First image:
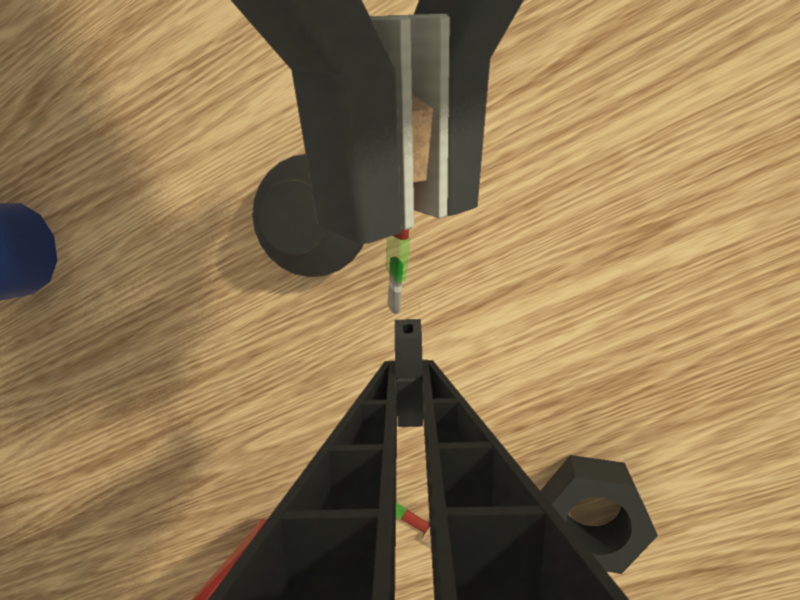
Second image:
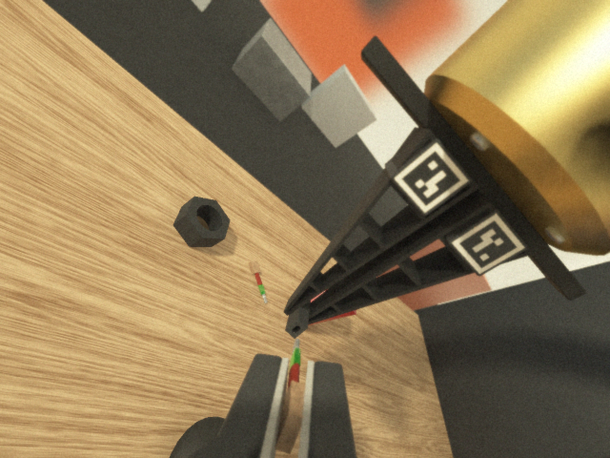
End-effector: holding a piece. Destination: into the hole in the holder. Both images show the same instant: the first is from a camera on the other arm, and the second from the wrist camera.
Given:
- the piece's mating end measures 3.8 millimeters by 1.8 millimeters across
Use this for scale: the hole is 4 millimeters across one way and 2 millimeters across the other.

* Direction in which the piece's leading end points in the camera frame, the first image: [-0.06, 0.78, 0.62]
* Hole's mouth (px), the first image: [407, 328]
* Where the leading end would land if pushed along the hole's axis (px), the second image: [297, 336]

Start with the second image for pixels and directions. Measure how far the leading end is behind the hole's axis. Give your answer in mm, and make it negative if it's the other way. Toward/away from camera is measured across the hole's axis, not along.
3.4
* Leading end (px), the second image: [296, 342]

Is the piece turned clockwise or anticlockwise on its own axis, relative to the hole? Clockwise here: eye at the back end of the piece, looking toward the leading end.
Anticlockwise

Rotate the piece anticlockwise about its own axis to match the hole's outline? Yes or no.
No
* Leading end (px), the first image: [393, 308]
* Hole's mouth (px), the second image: [296, 329]

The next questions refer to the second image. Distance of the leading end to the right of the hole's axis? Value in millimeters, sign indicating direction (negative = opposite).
1.1

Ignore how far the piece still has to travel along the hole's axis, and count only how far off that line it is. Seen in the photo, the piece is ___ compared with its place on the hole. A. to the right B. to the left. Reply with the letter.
A

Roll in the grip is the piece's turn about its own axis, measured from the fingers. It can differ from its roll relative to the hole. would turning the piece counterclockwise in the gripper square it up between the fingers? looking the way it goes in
yes

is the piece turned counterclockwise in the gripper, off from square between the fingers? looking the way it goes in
no

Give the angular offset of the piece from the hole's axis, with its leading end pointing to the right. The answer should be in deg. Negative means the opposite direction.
-3
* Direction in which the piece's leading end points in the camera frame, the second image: [0.00, -0.09, 1.00]
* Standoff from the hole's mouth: 3.7 mm
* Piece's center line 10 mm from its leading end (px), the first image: [396, 269]
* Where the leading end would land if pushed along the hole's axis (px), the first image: [394, 323]
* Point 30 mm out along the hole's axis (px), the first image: [404, 187]

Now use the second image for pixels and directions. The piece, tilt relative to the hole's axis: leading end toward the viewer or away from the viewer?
Away

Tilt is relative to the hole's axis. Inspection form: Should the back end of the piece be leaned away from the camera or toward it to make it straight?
The back end should be leaned 12° away from the camera.
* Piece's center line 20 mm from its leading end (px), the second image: [294, 373]
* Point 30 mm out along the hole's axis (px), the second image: [284, 391]

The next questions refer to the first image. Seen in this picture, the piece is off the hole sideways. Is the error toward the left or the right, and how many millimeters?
Toward the left, 2.9 mm

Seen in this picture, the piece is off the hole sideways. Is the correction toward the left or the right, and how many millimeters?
Toward the right, 2.9 mm

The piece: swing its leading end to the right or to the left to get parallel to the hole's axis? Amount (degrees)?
5° right

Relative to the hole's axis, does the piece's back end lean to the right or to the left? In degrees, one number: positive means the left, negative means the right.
-5
